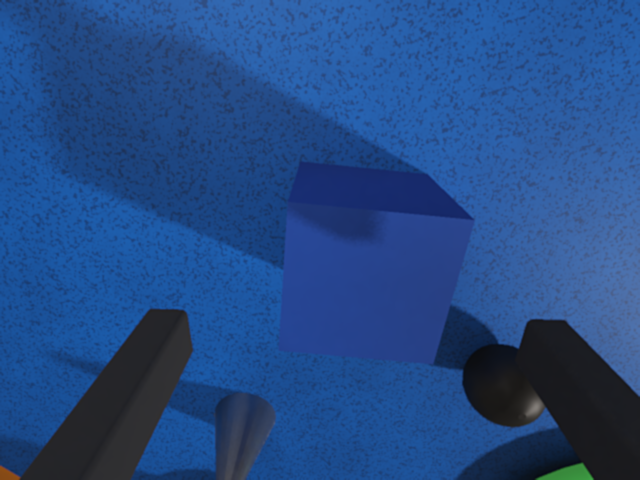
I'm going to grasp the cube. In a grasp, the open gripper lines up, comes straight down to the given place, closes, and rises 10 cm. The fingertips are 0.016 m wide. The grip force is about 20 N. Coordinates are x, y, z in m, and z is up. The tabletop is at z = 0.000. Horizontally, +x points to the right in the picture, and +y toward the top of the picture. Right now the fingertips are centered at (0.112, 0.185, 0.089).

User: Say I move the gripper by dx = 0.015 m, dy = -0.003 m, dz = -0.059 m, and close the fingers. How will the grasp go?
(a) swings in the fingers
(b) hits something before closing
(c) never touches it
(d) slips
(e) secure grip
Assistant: e
